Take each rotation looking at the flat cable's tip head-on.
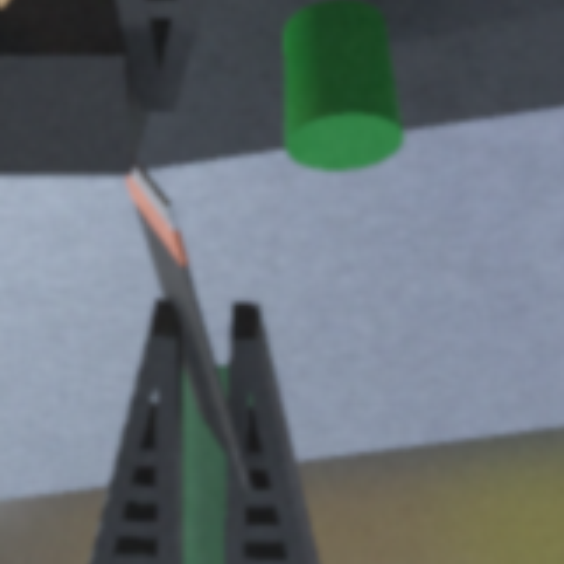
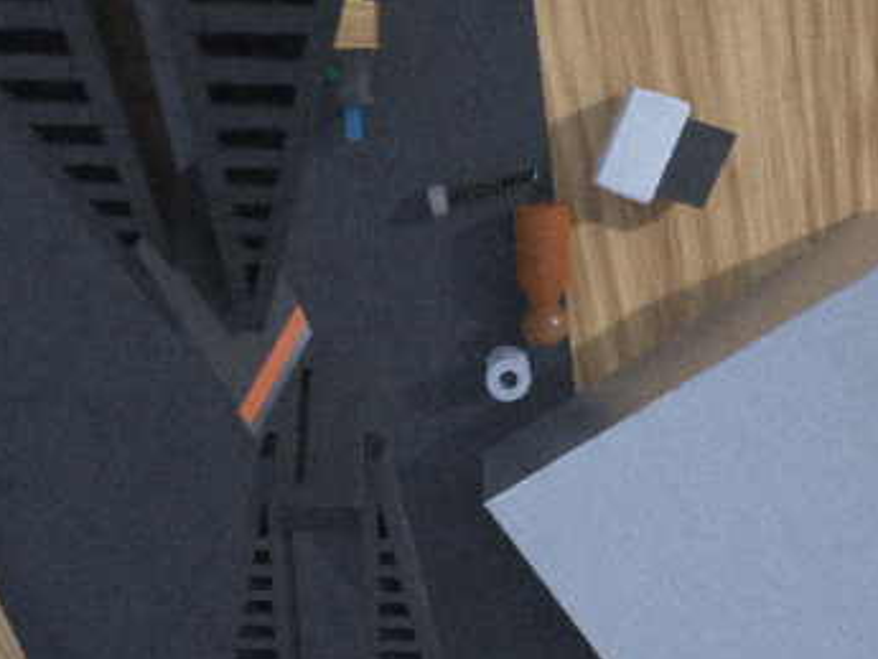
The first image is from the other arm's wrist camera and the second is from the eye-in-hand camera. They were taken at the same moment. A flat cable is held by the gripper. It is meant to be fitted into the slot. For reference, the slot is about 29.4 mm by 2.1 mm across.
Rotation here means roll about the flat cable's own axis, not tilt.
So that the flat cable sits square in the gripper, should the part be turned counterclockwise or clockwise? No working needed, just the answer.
Clockwise
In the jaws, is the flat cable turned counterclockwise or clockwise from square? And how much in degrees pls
Counterclockwise, 22.7°
